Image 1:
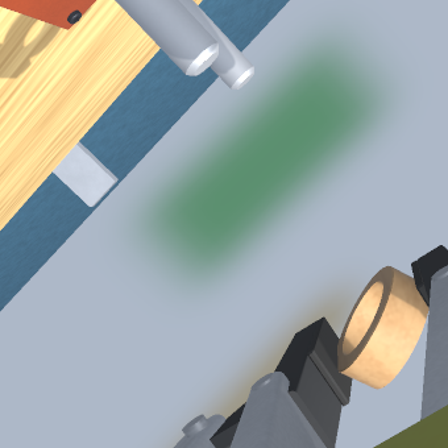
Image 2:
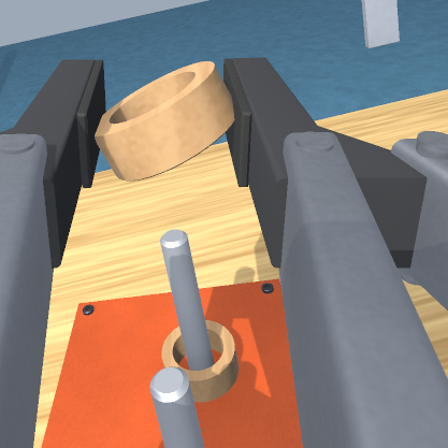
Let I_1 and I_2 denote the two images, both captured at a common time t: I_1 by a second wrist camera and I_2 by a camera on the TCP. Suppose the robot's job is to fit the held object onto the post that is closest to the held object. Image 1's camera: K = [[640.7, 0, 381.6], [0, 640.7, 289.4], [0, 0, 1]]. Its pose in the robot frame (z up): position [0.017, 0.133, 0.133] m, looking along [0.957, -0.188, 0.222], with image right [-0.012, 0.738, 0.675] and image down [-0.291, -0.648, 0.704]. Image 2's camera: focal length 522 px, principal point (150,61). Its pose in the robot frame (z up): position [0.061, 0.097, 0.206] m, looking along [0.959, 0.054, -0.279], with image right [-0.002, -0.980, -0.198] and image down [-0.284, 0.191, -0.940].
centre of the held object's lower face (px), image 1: (362,317)
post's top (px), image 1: (206,63)
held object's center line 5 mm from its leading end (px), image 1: (382,327)
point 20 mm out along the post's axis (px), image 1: (278,140)
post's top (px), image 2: (168,380)
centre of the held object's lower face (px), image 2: (176,140)
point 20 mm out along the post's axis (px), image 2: (150,307)
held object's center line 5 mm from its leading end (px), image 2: (163,116)
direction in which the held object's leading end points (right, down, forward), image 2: [0.48, 0.86, 0.15]
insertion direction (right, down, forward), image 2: [0.20, 0.94, 0.28]
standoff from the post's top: 58.9 mm
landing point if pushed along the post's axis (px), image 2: (226,386)
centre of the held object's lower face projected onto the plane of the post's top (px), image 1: (157,109)
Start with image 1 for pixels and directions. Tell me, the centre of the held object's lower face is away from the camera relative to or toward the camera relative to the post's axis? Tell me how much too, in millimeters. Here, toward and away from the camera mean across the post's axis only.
toward, 1.2 mm
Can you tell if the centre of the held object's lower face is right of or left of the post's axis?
left
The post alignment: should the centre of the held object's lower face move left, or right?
right
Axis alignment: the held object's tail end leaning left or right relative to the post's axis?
right
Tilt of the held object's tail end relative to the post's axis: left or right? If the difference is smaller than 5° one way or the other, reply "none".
right
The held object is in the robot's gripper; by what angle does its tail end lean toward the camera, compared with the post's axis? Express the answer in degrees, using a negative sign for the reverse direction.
-2.3
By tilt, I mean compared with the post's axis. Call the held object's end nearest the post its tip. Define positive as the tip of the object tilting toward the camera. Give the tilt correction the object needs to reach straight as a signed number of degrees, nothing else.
-2.3
